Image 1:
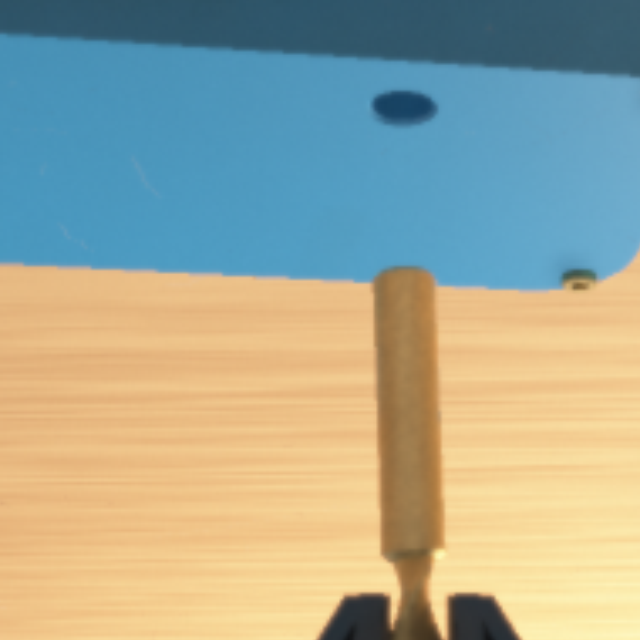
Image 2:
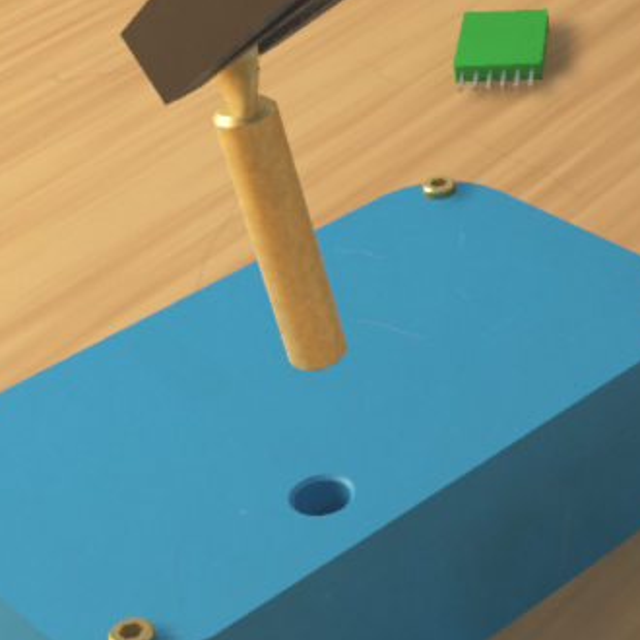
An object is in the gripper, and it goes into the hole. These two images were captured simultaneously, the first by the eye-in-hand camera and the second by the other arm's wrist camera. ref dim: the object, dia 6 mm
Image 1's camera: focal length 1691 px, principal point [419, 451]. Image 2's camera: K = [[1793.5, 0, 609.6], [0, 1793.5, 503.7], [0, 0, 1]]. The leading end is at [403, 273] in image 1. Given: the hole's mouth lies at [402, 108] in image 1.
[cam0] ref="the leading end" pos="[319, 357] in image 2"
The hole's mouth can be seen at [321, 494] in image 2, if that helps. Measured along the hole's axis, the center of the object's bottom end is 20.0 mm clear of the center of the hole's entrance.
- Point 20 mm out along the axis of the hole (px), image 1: [401, 290]
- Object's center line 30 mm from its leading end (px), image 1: [414, 584]
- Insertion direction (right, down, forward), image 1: [0.00, -0.95, 0.30]
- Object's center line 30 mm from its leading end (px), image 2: [236, 83]
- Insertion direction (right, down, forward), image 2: [0.05, 0.77, 0.63]
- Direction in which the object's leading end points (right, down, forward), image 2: [0.16, 0.78, 0.60]
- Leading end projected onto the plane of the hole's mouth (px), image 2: [348, 509]
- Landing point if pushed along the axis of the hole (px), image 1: [404, 87]

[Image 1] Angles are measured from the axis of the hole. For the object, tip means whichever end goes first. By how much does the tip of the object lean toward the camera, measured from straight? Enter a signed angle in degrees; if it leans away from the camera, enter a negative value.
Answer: 6°

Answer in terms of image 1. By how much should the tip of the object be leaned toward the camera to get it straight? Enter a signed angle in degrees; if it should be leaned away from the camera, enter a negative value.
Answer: -6°

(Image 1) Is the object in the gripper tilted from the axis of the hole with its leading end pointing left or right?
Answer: Left

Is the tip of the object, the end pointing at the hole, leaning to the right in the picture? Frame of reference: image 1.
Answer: No

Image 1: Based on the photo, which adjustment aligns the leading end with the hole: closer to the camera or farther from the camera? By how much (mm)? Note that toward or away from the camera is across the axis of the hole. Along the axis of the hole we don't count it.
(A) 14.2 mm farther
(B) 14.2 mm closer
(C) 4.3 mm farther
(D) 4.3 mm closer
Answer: C

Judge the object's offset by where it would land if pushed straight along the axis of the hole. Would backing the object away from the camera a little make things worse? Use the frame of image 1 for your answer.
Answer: No
